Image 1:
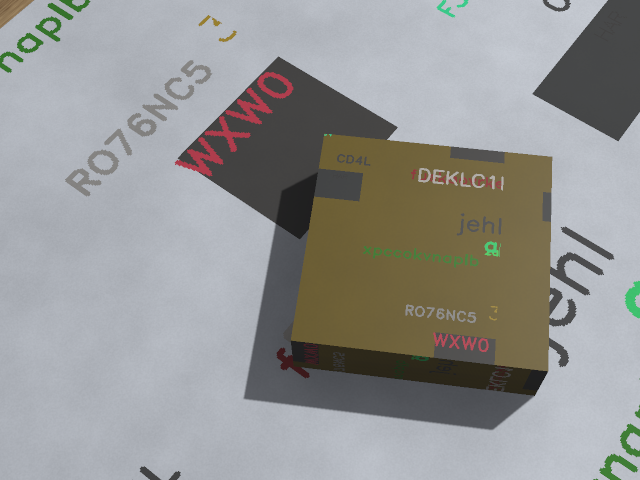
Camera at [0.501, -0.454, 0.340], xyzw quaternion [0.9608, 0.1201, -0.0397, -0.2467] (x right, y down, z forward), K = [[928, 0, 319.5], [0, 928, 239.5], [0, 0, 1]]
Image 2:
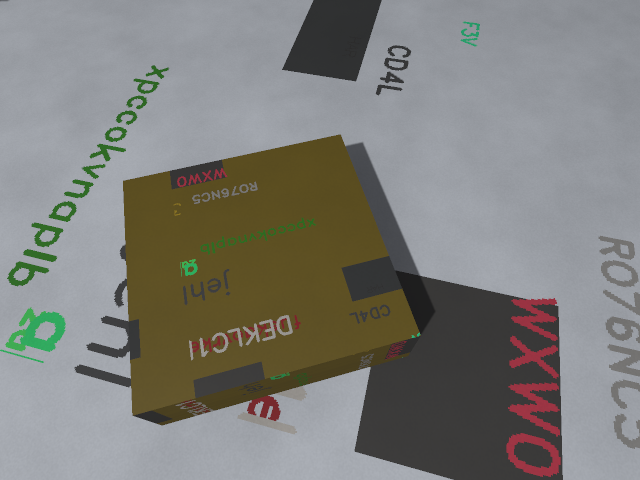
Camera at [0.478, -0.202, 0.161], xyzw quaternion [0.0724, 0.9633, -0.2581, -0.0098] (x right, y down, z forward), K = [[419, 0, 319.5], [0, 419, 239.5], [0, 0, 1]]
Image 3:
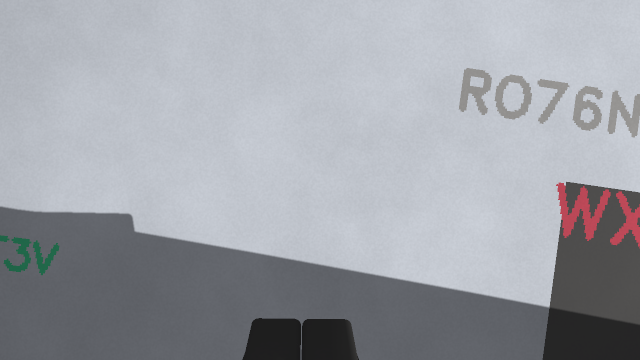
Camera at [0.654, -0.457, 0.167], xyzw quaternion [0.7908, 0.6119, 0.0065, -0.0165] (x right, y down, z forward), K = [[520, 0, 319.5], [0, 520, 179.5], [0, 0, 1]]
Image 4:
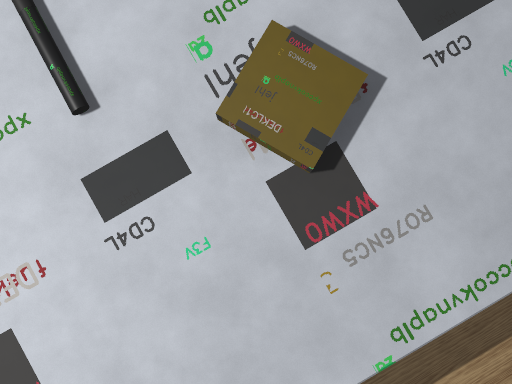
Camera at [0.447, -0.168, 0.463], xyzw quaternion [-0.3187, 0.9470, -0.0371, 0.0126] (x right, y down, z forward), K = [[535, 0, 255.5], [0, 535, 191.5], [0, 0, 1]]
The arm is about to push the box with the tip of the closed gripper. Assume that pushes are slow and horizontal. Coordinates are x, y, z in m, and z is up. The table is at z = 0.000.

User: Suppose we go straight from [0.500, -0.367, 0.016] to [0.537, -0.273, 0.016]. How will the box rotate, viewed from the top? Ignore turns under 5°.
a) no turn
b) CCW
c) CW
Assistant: b
